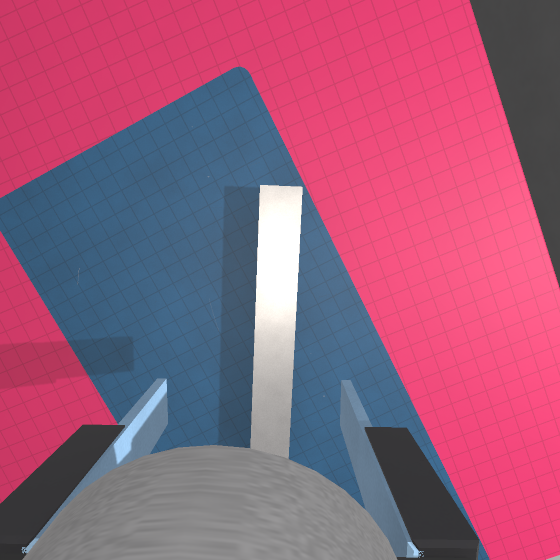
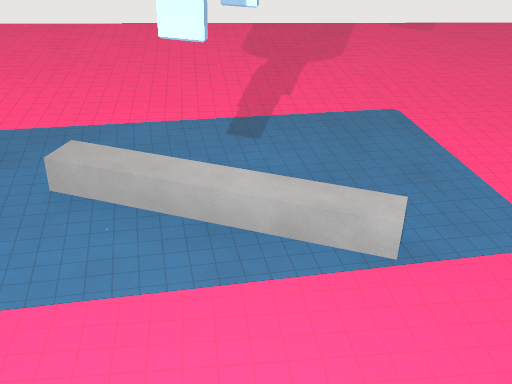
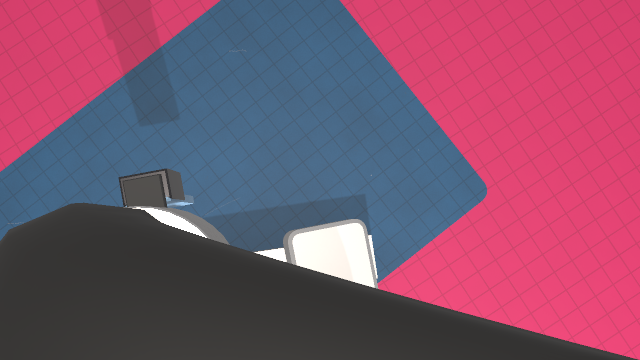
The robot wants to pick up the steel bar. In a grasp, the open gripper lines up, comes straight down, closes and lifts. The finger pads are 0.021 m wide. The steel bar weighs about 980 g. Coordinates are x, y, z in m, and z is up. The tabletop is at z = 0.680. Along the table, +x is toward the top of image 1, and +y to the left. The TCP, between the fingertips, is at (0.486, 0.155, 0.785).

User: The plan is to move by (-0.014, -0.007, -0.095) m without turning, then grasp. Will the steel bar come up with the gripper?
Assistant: Yes

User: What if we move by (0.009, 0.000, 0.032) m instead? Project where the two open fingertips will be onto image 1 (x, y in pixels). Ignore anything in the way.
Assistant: (138, 418) and (355, 420)

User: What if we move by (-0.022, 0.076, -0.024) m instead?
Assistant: (39, 418) and (187, 419)

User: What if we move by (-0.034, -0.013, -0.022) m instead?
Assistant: (209, 441) and (357, 442)

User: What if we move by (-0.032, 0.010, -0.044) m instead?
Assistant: (176, 416) and (309, 417)

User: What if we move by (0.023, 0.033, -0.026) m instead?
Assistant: (118, 335) and (268, 336)

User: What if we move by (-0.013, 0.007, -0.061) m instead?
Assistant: (187, 374) and (312, 375)

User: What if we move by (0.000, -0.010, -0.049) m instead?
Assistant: (211, 361) and (344, 363)

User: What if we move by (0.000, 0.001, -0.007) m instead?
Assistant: (170, 393) and (336, 394)
